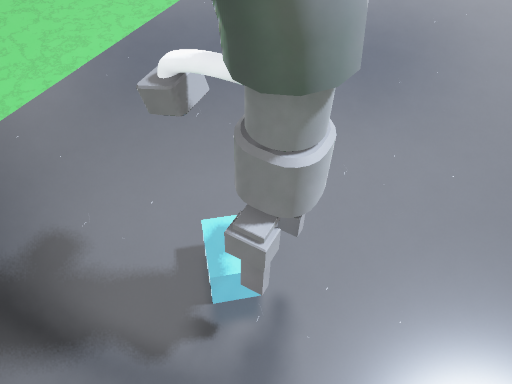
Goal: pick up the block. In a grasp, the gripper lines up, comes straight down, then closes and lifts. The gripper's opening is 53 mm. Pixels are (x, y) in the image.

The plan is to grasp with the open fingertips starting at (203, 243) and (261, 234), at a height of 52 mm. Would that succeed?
No
